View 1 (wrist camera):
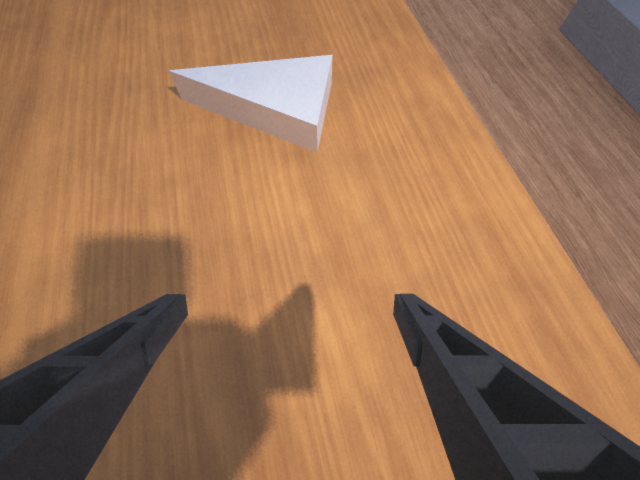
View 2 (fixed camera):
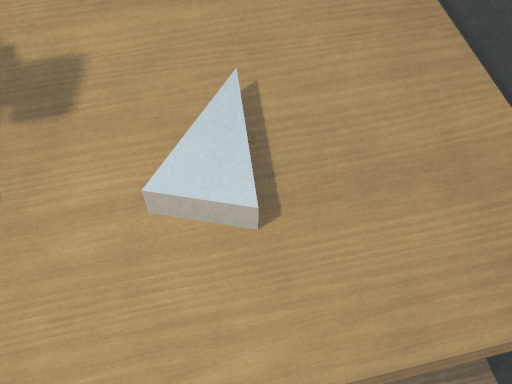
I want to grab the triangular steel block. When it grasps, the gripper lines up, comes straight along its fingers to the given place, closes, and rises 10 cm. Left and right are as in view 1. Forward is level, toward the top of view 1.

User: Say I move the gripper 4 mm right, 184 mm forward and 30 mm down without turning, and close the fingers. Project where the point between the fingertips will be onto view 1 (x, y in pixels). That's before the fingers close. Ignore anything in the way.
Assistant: (310, 46)

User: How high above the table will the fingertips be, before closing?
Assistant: 52 mm

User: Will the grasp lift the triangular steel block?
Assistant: No.
